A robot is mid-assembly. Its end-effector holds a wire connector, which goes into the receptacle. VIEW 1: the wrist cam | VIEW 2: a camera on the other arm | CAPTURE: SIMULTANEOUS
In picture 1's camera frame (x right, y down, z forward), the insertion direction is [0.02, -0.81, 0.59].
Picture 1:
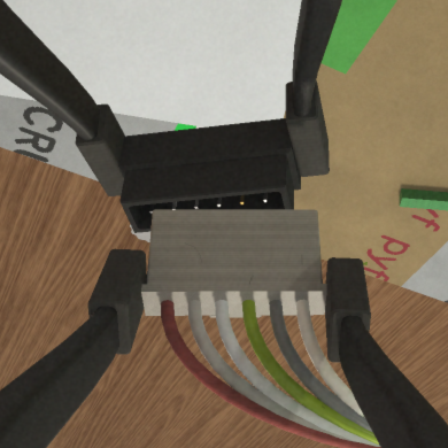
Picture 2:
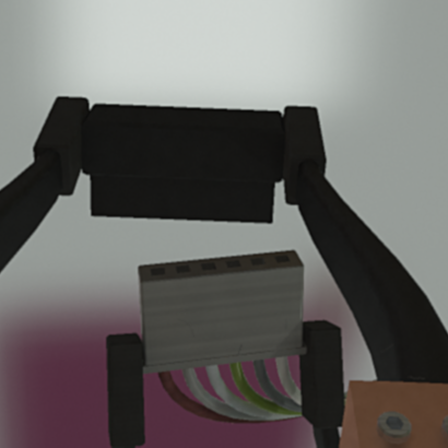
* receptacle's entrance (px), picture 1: (207, 211)
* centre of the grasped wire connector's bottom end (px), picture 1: (235, 220)
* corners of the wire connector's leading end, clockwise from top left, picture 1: (152, 208), (318, 208), (315, 232), (155, 232)
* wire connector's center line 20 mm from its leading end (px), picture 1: (235, 287)
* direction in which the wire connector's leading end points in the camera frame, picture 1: [-0.03, -0.81, 0.59]
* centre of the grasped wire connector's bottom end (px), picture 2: (220, 265)
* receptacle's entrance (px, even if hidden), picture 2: (183, 210)
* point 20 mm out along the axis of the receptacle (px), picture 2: (181, 283)
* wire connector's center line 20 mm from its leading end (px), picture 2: (222, 337)
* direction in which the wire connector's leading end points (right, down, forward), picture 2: [-0.01, -0.94, -0.33]
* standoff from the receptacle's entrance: 10.7 mm
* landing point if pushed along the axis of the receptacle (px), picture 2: (222, 224)
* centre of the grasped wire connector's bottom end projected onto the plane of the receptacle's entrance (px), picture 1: (238, 188)
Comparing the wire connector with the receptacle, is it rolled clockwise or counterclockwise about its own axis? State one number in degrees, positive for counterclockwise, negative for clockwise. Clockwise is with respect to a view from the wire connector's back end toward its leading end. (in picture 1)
-11
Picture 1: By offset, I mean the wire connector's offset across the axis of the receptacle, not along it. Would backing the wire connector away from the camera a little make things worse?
No
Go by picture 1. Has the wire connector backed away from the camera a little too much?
No
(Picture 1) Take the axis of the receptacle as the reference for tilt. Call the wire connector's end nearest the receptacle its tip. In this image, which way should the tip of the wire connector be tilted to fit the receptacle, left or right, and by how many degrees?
Right, 3 degrees
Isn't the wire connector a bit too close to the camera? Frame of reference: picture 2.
Yes
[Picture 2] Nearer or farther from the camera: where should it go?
farther
